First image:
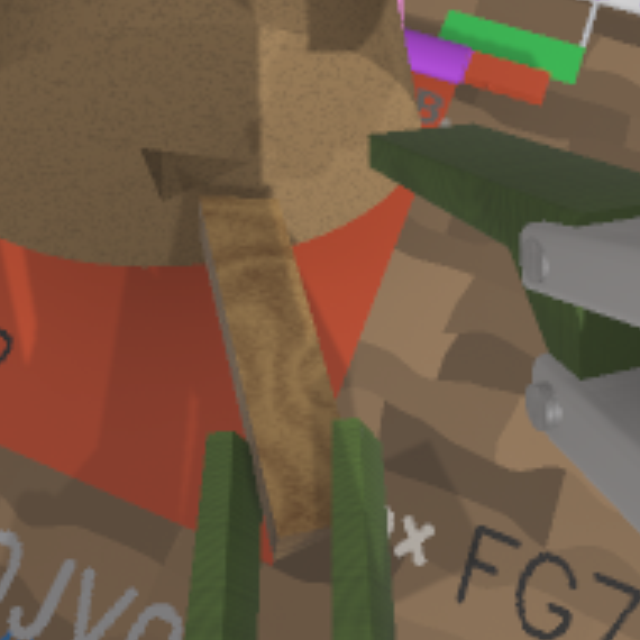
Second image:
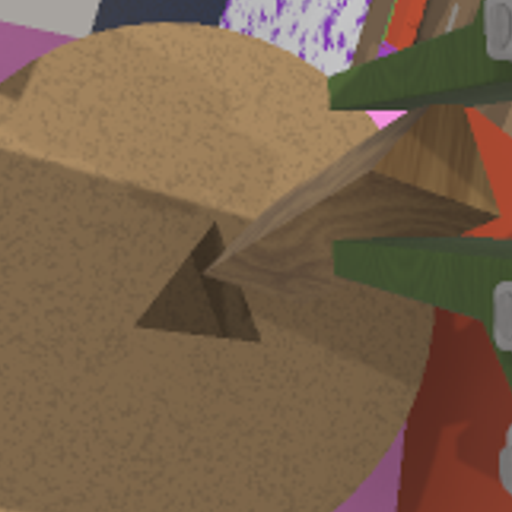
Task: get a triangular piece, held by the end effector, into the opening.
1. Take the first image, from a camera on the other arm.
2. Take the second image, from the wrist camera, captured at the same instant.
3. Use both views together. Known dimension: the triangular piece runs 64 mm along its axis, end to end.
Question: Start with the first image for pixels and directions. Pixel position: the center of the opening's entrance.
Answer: [184, 171]

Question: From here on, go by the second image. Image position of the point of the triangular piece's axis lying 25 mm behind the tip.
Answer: [318, 226]

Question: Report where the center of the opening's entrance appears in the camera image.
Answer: [204, 296]

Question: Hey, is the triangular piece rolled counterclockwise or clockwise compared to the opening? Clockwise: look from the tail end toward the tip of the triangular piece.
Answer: clockwise

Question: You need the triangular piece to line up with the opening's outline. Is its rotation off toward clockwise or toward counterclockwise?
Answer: It's off toward clockwise.

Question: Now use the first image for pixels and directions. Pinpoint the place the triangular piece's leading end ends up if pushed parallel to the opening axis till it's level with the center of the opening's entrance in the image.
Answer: [224, 182]

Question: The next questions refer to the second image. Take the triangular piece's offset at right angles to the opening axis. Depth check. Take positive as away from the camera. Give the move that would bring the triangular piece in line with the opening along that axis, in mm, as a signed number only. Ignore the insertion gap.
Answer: -9

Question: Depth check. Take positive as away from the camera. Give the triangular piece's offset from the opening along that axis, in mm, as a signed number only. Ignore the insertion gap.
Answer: +9

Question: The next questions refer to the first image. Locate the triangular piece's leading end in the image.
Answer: [226, 211]

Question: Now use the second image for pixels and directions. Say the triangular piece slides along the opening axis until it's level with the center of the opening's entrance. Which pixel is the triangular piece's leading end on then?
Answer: [247, 262]

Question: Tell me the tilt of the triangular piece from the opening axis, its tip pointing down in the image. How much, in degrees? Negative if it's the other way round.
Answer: 9

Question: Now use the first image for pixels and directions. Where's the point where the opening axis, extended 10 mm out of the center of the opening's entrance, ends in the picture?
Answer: [185, 215]

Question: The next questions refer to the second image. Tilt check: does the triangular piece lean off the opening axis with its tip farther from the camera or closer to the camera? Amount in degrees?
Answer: 4° closer

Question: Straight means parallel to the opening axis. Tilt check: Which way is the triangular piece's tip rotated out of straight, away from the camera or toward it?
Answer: The tip is rotated 4° toward the camera.

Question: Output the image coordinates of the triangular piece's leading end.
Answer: [259, 260]

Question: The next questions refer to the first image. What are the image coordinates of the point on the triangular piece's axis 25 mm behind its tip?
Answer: [254, 325]

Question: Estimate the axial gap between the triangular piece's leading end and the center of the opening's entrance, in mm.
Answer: 7

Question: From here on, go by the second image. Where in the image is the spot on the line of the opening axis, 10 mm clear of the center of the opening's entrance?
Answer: [221, 295]

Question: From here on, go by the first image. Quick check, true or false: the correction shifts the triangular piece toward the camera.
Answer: True

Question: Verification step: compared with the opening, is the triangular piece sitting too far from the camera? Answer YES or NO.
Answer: YES
